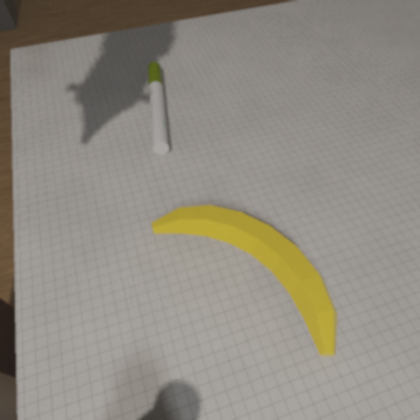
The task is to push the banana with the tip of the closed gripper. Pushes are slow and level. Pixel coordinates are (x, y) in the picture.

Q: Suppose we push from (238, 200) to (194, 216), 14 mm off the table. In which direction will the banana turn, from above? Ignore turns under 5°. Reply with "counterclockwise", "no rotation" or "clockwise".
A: counterclockwise

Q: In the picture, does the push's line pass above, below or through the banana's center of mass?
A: Above it

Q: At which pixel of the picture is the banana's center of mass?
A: (255, 250)
